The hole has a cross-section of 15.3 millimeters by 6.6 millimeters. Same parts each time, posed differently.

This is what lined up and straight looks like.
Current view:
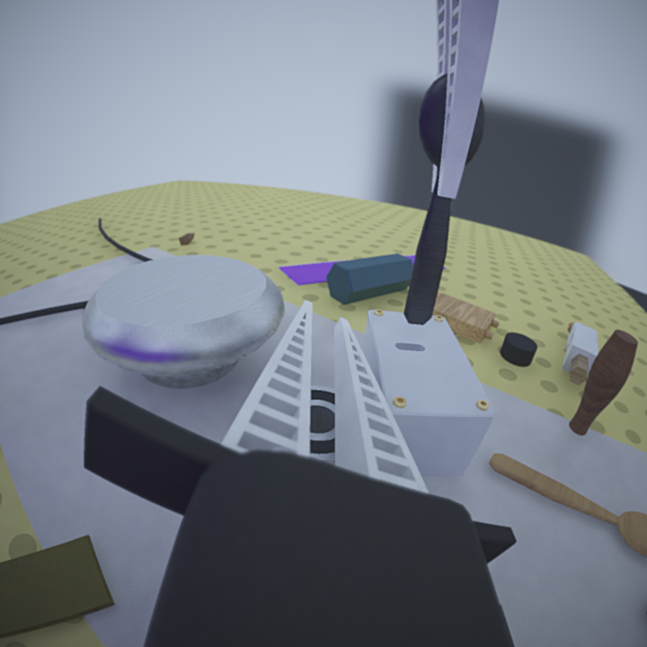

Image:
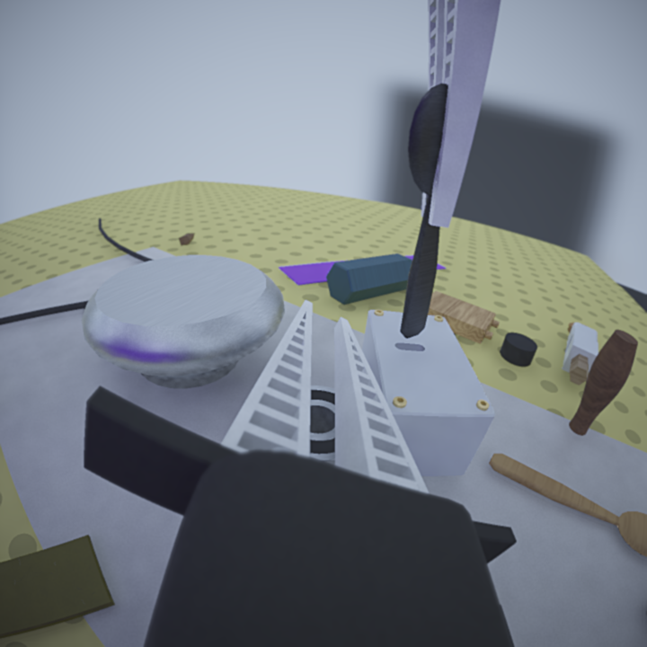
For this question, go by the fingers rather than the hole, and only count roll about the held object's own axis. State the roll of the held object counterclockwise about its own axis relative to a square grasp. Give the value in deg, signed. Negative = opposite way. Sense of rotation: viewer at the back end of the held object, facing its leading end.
24
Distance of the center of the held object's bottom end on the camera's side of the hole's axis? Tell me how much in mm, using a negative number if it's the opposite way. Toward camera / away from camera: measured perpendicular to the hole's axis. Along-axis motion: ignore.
-1.9
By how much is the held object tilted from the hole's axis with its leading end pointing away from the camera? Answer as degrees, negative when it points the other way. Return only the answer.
14
